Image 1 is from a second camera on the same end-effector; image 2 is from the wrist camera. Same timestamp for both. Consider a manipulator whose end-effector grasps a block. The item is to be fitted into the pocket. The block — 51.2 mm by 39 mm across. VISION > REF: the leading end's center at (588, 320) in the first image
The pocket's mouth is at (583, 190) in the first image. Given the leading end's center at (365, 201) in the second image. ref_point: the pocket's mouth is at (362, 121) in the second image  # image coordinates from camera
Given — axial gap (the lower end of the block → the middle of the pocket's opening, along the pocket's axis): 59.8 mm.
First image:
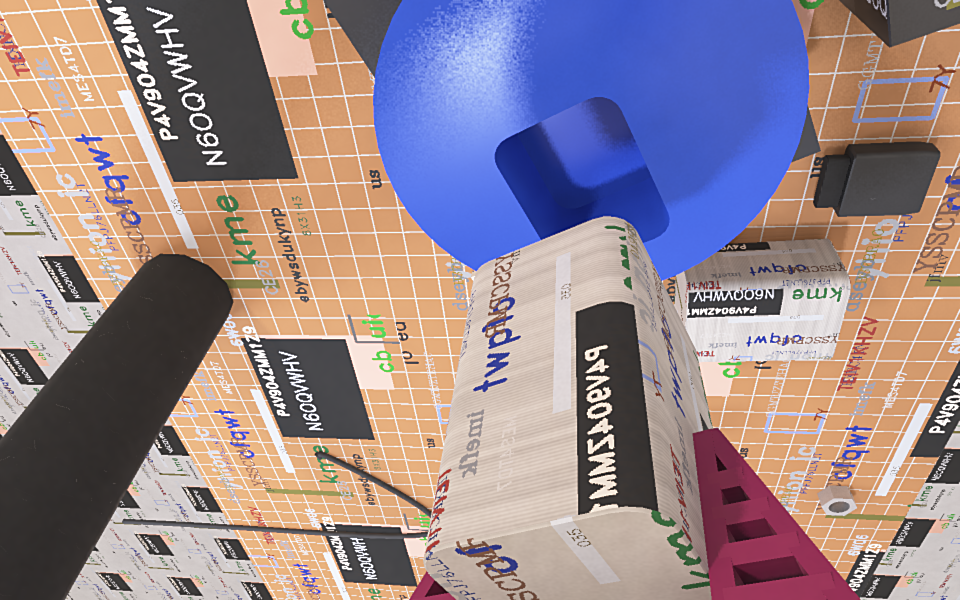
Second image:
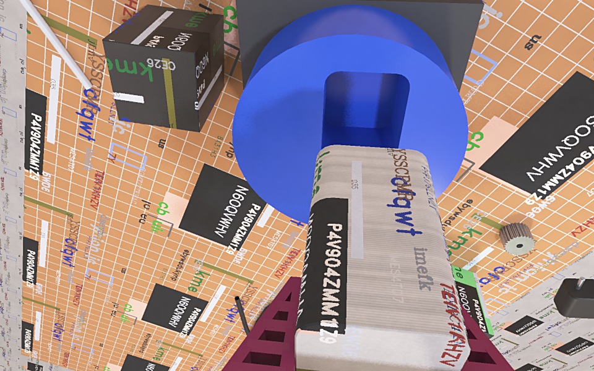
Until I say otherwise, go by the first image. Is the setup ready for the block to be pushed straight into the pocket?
Yes. It's lined up and straight, so push it straight in.
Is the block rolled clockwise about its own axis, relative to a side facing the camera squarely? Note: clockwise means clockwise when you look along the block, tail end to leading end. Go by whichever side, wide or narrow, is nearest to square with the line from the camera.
no
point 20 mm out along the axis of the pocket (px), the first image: (584, 226)
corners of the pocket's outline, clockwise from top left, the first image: (485, 148), (611, 87), (676, 230), (561, 273)
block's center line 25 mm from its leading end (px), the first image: (590, 400)
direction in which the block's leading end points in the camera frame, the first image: [0.11, -0.63, 0.77]
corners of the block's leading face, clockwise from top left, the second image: (318, 144), (429, 151), (404, 249), (313, 241)
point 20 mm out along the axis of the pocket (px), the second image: (363, 144)
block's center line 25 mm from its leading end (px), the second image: (366, 251)
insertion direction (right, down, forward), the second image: [0.11, -0.64, 0.76]
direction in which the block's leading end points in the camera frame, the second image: [0.11, -0.64, 0.76]
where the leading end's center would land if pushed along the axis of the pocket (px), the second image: (362, 121)
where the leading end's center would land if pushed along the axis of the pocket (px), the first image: (584, 191)
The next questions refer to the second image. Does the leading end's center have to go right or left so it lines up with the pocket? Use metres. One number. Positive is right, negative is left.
0.0000
